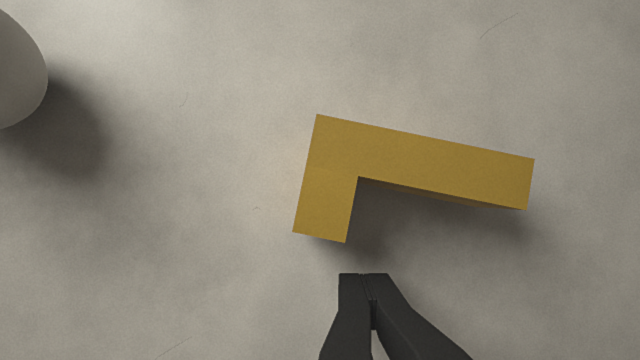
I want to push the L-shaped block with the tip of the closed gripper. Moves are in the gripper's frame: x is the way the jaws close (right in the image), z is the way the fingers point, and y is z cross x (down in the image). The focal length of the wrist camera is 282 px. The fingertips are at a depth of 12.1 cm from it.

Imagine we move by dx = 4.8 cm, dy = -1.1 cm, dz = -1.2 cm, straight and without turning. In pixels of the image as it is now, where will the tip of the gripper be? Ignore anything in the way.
(493, 278)

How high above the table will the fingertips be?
2.1 cm

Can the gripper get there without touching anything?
Yes

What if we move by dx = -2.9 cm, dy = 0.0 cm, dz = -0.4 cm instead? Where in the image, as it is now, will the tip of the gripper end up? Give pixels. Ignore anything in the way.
(294, 293)
